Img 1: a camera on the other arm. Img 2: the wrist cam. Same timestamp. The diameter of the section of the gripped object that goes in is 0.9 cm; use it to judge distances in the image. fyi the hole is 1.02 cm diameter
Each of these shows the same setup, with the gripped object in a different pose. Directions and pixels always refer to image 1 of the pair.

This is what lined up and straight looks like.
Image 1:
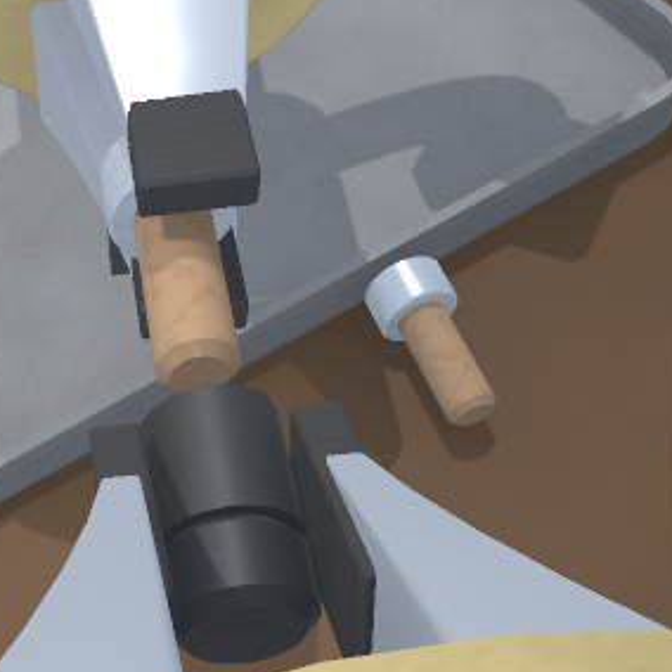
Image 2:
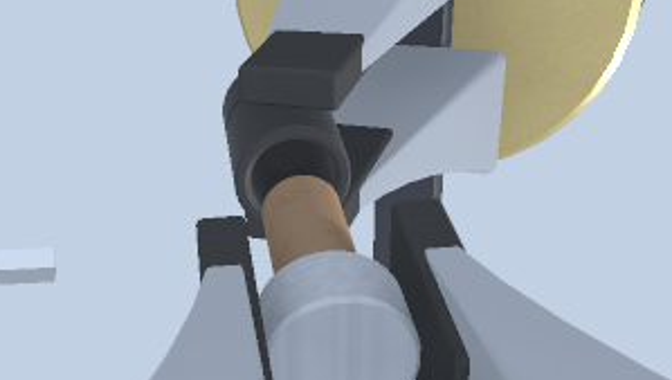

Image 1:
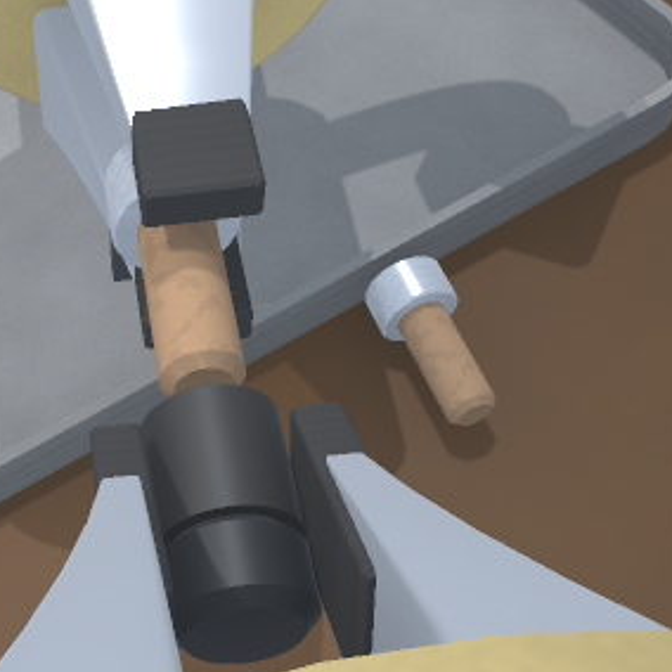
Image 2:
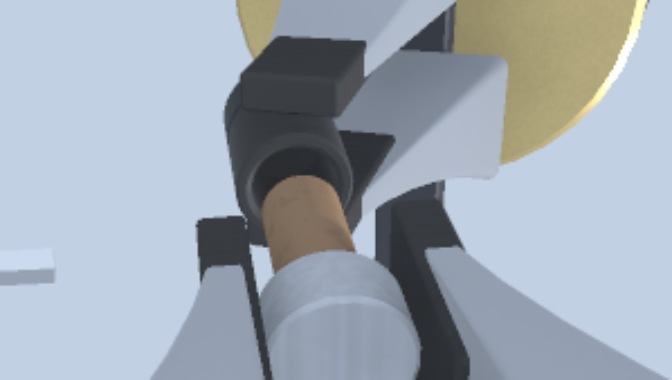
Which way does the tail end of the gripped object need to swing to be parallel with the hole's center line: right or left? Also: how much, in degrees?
0 degrees
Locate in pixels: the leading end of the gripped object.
(204, 387)
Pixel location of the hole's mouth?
(208, 425)
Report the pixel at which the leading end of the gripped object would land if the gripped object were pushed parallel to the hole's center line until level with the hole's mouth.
(211, 425)
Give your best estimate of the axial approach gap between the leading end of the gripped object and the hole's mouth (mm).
4.9

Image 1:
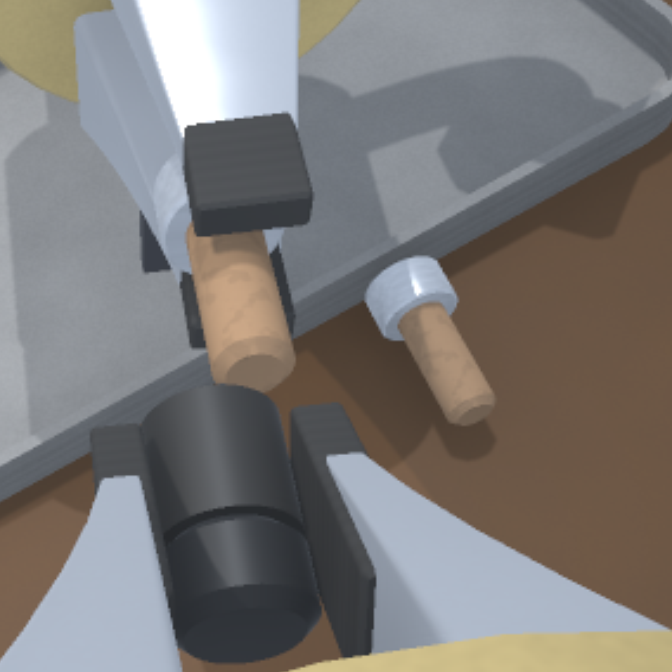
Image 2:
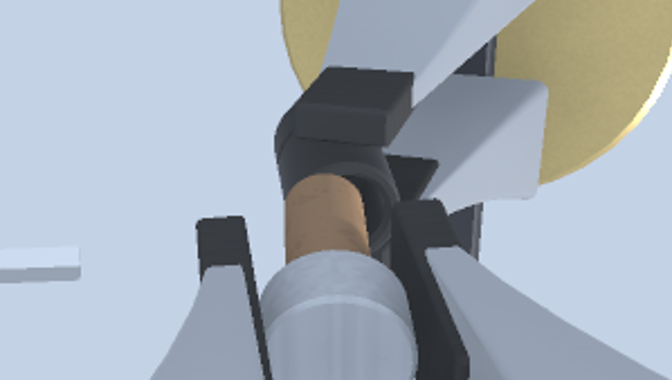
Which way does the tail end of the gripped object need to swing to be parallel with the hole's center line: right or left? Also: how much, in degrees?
1 degree right
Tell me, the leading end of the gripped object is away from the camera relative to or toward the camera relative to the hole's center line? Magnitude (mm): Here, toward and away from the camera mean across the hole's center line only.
4.7 mm away
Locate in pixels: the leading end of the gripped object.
(255, 375)
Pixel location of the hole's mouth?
(208, 425)
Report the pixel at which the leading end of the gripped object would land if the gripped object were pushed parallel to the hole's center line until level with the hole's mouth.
(269, 440)
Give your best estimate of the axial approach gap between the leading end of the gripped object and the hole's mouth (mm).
8.8

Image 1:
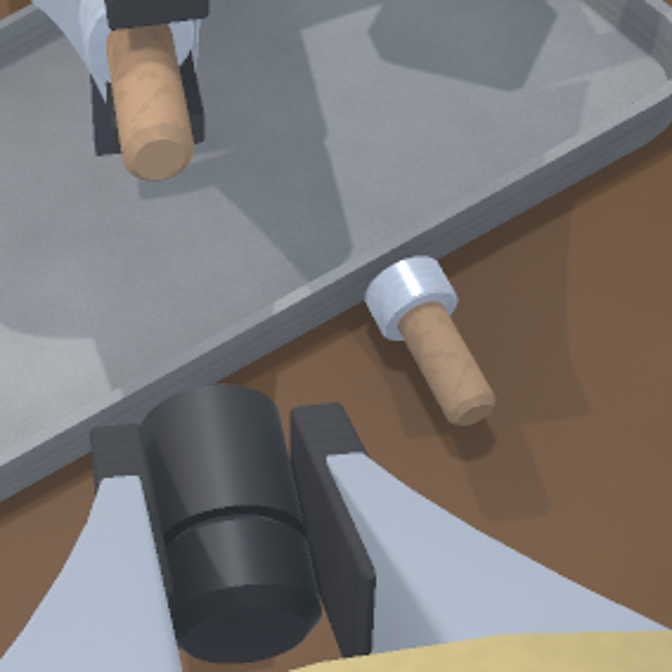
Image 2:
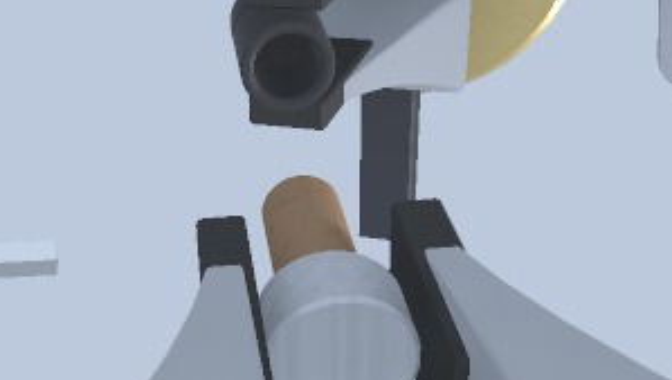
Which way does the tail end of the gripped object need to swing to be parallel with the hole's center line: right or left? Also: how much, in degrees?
0 degrees
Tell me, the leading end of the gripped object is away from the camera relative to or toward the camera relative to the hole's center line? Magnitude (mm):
3.6 mm away
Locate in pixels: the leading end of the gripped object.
(159, 160)
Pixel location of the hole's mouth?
(208, 425)
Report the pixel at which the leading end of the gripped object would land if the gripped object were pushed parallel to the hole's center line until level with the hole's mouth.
(208, 446)
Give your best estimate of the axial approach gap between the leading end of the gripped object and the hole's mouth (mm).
44.1

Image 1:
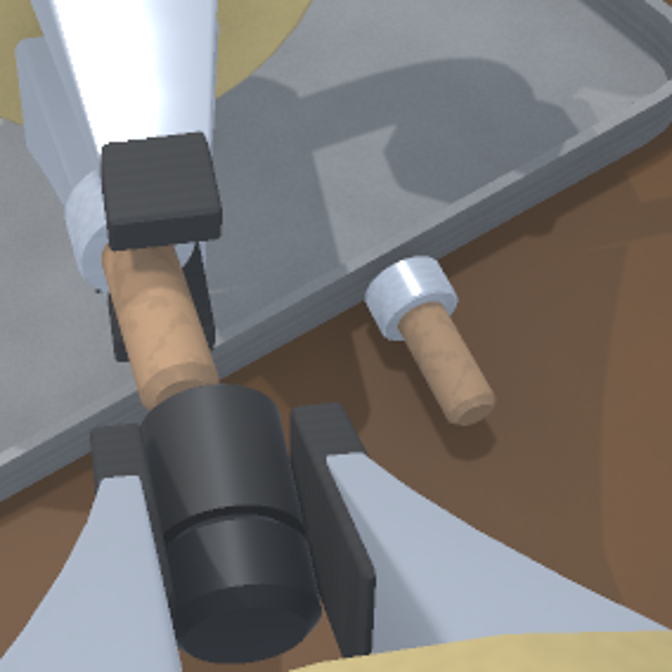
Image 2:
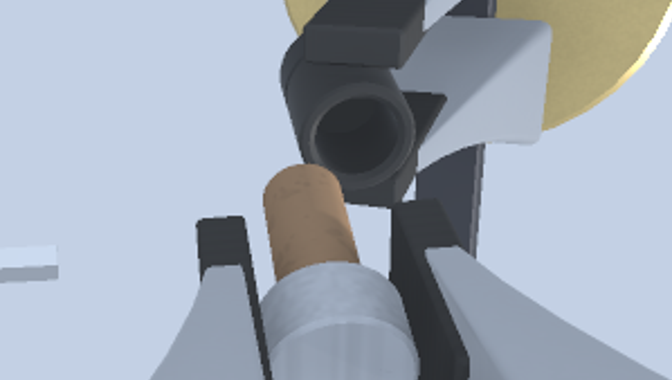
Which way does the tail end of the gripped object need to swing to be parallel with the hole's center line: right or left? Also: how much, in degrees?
6 degrees right
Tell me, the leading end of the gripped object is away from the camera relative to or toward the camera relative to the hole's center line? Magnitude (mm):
8.0 mm away
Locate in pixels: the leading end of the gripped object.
(182, 398)
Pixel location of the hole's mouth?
(208, 425)
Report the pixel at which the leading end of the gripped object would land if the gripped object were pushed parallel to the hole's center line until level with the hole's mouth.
(194, 472)
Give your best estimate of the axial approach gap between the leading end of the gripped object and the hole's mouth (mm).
10.2
